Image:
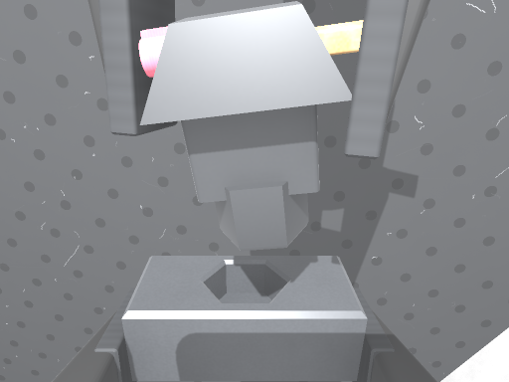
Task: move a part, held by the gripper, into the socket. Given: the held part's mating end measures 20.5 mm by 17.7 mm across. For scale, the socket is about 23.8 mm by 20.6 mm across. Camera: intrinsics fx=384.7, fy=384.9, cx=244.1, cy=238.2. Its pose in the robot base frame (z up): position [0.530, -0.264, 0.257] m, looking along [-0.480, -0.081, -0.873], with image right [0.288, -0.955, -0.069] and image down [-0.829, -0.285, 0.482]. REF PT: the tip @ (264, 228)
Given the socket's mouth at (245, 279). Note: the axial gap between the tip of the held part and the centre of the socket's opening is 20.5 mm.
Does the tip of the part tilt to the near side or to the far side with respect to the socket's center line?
Far side
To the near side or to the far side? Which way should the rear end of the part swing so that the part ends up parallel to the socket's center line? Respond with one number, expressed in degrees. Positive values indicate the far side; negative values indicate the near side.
7
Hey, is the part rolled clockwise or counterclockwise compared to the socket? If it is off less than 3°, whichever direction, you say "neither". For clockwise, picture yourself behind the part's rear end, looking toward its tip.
Clockwise
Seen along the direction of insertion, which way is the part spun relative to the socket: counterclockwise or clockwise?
It's spun clockwise.
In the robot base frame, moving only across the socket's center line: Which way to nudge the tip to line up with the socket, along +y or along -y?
+y
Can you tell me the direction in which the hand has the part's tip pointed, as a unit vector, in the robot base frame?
[-0.91, -0.41, -0.07]
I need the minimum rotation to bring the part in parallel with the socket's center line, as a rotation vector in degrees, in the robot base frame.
[-2, 7, -7]
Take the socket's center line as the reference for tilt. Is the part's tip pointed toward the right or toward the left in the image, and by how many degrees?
Toward the right, 7°
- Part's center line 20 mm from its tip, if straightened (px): (266, 141)
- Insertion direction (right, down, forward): [0.00, 0.90, 0.44]
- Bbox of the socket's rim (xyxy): [205, 261, 285, 300]
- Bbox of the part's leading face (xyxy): [224, 209, 304, 250]
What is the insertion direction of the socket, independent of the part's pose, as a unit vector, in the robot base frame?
[-0.96, -0.29, 0.05]
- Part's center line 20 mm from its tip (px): (253, 145)
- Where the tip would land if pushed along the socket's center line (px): (262, 302)
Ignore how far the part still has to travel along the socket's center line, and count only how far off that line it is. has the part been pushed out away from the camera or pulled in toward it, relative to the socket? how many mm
pulled in toward the camera, 10.7 mm
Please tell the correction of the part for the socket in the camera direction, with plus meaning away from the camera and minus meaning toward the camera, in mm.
+10.7 mm
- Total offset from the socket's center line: 11.6 mm
